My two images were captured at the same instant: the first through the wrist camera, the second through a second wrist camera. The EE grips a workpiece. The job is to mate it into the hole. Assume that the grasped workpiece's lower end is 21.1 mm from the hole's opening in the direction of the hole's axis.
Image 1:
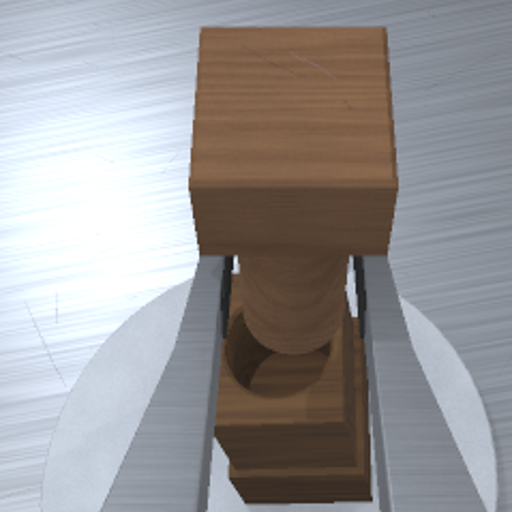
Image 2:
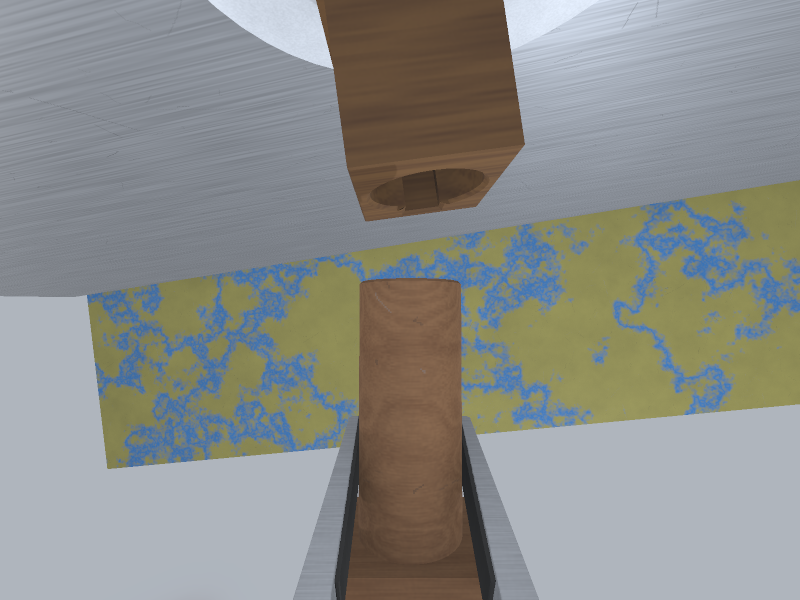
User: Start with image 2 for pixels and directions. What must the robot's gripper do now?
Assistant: Swing the workpiece's rear end 8 degrees right, pivoting on its tip. Move the workpiece 7 mm right. Then slide it straight in.
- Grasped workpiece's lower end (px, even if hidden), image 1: (293, 306)
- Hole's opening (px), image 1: (277, 342)
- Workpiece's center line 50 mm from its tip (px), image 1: (293, 201)
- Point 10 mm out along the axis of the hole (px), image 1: (271, 327)
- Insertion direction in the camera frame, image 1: [0.14, 0.60, 0.79]
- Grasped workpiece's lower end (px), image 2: (410, 282)
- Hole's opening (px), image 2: (427, 192)
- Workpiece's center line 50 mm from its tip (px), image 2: (410, 492)
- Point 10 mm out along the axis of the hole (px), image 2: (432, 233)
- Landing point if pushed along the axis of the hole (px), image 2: (398, 196)
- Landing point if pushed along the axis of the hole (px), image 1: (304, 341)
